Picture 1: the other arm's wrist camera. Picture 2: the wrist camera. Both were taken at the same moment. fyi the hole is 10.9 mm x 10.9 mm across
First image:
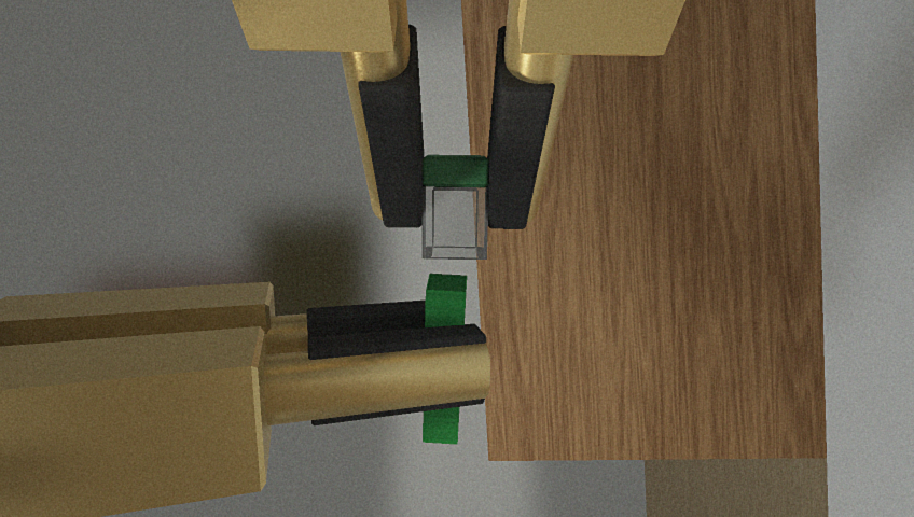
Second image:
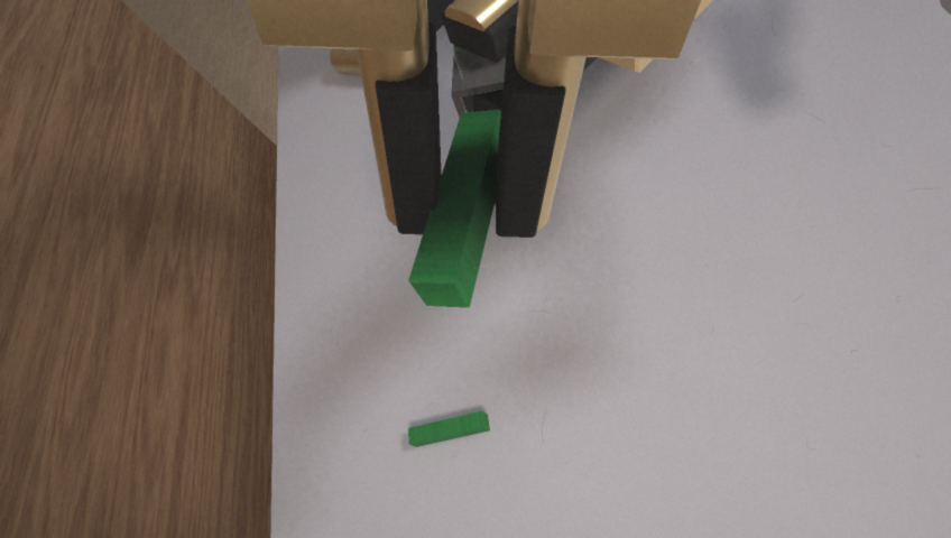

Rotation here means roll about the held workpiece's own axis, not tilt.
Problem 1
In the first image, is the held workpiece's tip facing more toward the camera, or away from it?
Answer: Toward
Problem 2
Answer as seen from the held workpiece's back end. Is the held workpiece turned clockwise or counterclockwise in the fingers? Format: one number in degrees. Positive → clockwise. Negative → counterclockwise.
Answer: -19
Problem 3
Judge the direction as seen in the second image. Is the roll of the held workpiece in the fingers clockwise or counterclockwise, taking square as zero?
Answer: Counterclockwise
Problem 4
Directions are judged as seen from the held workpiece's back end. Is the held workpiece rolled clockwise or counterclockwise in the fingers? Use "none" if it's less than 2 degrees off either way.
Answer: Counterclockwise
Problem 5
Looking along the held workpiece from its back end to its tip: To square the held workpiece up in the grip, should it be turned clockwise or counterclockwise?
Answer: Clockwise
